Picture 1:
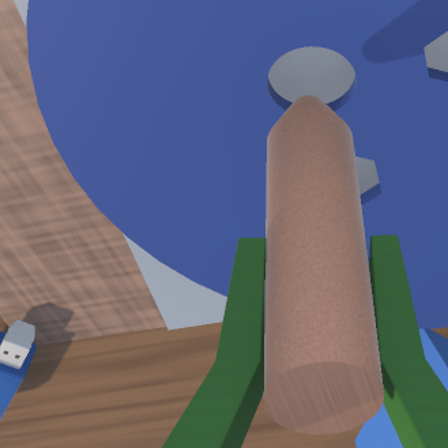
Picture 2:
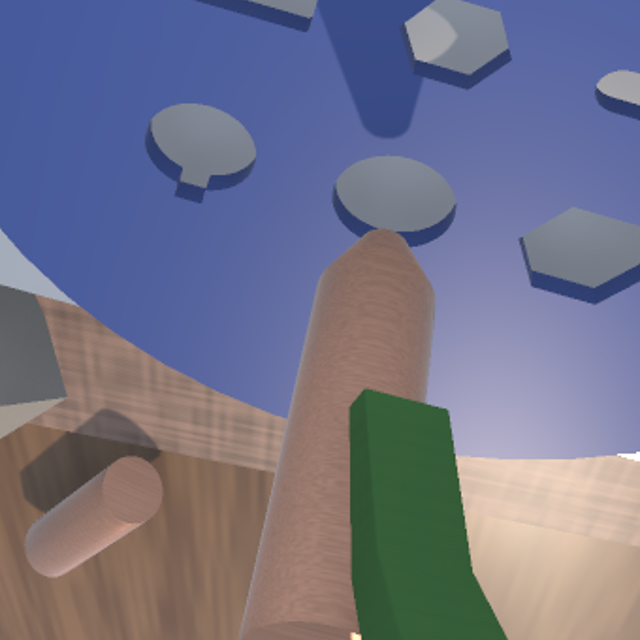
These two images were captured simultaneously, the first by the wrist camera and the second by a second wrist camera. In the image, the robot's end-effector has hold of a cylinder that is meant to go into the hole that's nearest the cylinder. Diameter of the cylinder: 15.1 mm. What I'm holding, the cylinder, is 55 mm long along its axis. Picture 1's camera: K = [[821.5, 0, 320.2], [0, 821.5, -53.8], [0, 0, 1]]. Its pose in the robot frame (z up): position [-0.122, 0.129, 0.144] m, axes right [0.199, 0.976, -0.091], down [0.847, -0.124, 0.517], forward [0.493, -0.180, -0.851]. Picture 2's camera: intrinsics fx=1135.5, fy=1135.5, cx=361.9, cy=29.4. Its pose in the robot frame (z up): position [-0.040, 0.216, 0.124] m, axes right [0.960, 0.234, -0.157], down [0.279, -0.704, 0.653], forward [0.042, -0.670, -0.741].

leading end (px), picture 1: (308, 108)
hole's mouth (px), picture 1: (311, 82)
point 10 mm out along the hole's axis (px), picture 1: (312, 117)
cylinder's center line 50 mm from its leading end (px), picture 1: (321, 360)
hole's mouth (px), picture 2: (393, 203)
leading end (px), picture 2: (384, 246)
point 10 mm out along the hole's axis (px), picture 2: (385, 256)
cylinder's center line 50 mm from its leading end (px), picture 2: (325, 612)
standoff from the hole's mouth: 7.7 mm
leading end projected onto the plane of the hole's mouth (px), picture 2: (390, 206)
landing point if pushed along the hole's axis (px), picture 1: (307, 82)

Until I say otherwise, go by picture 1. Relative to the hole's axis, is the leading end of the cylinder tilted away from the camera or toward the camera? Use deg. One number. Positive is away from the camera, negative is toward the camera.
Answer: +0.7

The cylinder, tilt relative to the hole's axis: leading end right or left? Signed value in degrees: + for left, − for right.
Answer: +1.5

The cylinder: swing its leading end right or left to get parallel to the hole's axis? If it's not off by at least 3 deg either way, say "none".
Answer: none

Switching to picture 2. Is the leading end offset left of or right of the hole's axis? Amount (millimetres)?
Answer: left, 0.4 mm
